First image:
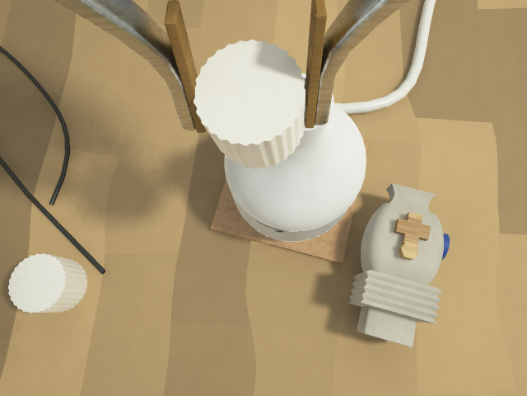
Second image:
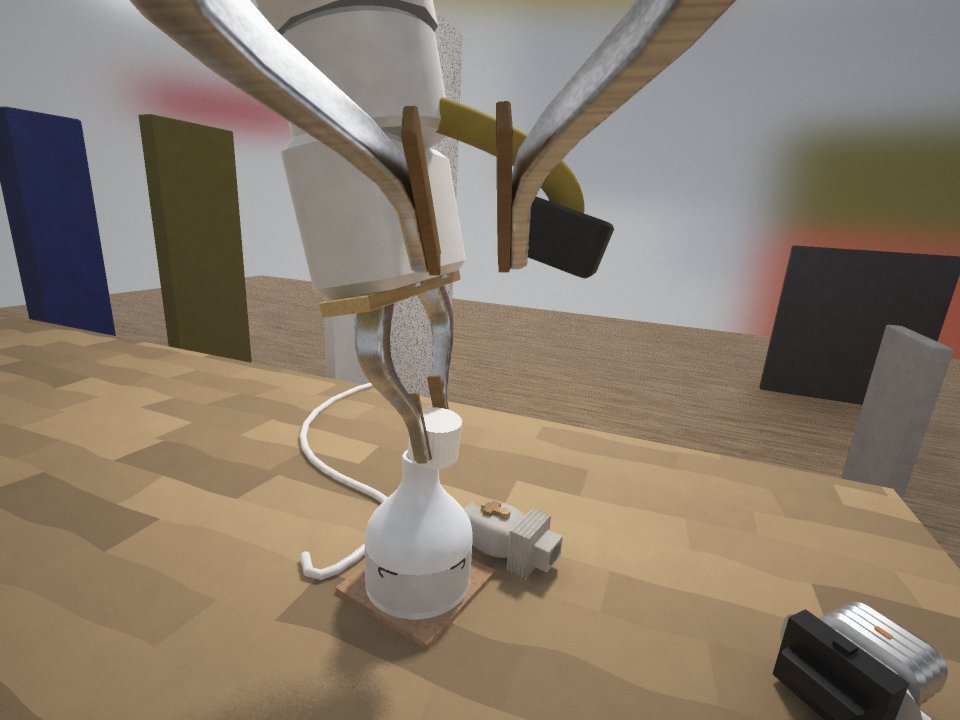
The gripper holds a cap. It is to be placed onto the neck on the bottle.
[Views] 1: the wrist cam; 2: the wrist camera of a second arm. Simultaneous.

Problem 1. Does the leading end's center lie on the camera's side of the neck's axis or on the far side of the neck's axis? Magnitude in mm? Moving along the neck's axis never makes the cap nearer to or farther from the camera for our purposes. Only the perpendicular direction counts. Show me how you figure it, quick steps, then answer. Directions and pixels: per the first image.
The first image: leading end at [258, 124], neck at [301, 100]
The second image: leading end at [433, 454], neck at [421, 454]
Let g be the gap along the axis, d the offset away from the first image's camera, and s the offset to the right in the first image
s ≈ -12.6 mm
In the first image it looks -7.5 mm out along the axis: 0.5 g + 0.86 d + 0.09 s = -7.5
In the second image it looks 0.2 mm out along the axis: 0.89 g + 0.2 d + 0.42 s = 0.2
Solving: g = 9.0 mm, d = -12.6 mm
Answer: 12.6 mm to the camera's side
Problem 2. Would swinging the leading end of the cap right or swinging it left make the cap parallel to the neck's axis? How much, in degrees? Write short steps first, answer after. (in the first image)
Leading end at [258, 124]
20 mm back along its center line: [249, 92]
If it were straight, that would be at [254, 84]
The difference has a component of 5.2 px left
At about 4.33 px/mm, that's 5.2 / 4.33 = 1.2 mm
Its upper end leans asin(1.2 / 20) = 3° that way, so its leading end points right
Answer: 3° left
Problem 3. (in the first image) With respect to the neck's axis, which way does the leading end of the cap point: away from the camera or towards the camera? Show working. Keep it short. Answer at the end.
If it were straight, the cap would be seen about 27° from end-on
It's seen about 22° from end-on
Its upper end leans 27 - 22 = 5° towards the camera, so its leading end points away from the camera
Answer: away
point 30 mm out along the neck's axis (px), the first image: [309, 35]
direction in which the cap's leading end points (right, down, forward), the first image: [0.10, 0.18, 0.98]
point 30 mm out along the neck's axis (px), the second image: [422, 404]
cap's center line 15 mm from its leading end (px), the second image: [435, 429]
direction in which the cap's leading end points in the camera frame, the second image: [-0.12, 0.92, 0.37]
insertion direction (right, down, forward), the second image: [-0.06, 0.96, 0.29]
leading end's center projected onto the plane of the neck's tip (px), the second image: [432, 470]
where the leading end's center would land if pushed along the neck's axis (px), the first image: [259, 137]
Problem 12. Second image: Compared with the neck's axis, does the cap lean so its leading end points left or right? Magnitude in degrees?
3° left
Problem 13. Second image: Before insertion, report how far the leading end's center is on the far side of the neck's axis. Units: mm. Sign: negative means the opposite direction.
-16.8
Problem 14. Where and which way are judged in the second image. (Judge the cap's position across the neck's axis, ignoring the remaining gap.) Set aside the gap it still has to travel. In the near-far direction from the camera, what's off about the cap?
It's too near the camera.
